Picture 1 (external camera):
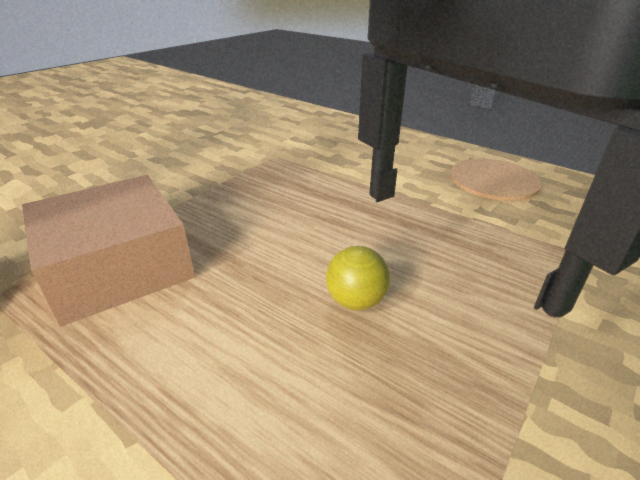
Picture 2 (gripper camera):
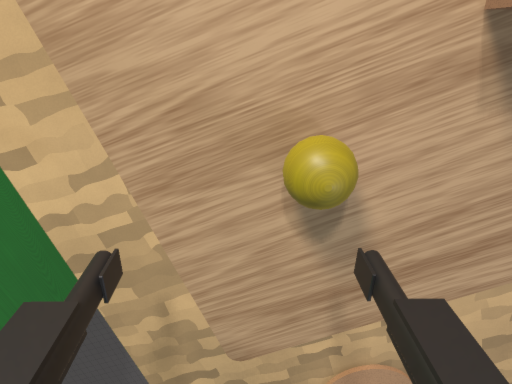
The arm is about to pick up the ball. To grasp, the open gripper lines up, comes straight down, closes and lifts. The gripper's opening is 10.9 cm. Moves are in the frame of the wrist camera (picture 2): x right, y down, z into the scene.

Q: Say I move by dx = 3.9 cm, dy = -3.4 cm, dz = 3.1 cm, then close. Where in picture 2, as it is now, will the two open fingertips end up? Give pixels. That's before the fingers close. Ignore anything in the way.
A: [215, 187] and [409, 188]

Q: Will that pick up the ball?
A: Yes.
